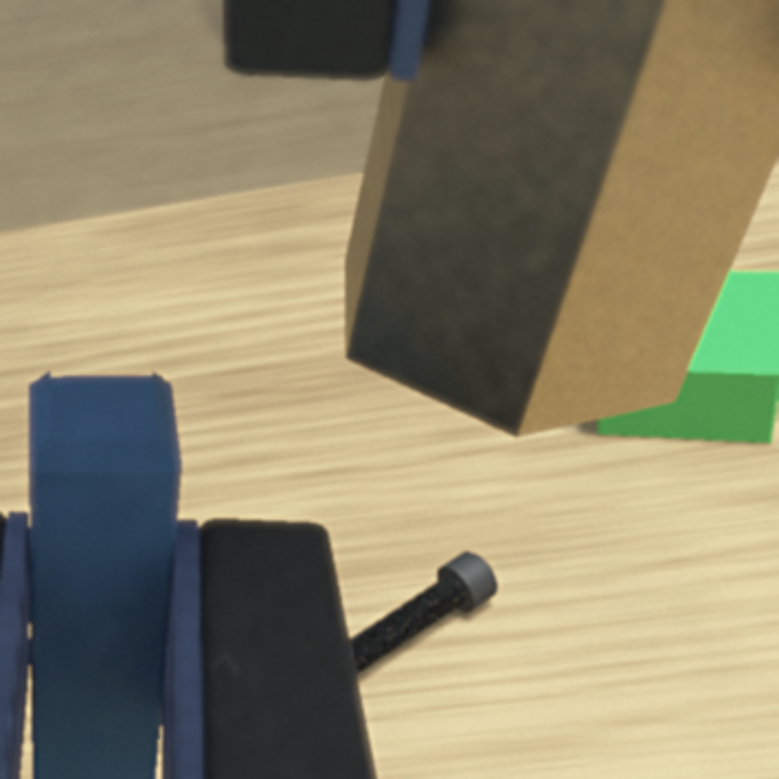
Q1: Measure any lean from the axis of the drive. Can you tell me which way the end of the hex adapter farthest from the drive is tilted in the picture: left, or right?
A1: Right
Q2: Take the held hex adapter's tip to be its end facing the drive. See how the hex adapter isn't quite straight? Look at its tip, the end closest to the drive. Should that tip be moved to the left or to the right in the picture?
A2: Right
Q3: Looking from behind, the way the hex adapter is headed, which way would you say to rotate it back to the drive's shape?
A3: Counterclockwise.
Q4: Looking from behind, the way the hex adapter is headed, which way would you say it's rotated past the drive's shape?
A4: Clockwise.
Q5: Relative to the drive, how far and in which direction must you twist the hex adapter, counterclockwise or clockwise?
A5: Twist it 9° counterclockwise.
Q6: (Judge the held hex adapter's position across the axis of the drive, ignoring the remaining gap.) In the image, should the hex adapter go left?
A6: Yes
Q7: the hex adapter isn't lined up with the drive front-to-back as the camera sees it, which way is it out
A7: back, away from the camera
